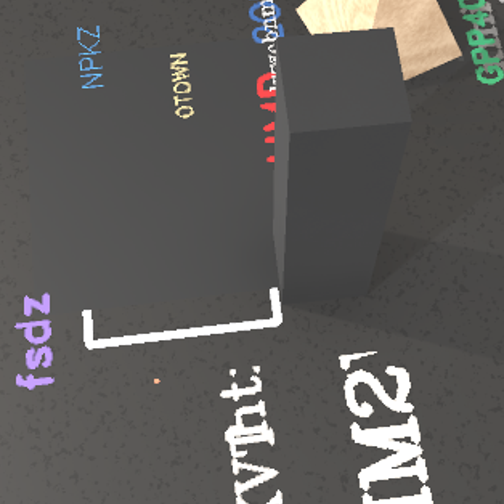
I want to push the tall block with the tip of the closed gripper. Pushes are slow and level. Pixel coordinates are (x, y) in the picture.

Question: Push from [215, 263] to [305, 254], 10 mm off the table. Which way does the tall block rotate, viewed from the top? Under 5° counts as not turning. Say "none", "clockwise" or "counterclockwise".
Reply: none
